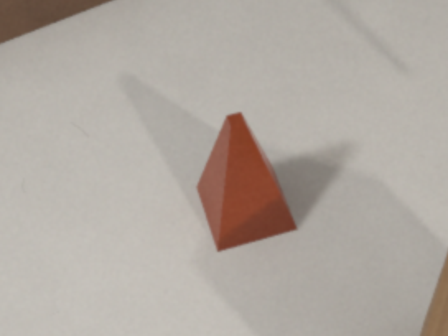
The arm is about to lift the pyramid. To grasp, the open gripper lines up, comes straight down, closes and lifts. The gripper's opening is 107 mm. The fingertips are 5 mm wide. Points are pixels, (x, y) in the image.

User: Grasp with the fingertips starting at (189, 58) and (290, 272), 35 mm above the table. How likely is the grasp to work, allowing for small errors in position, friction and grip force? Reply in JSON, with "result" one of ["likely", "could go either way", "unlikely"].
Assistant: {"result": "likely"}
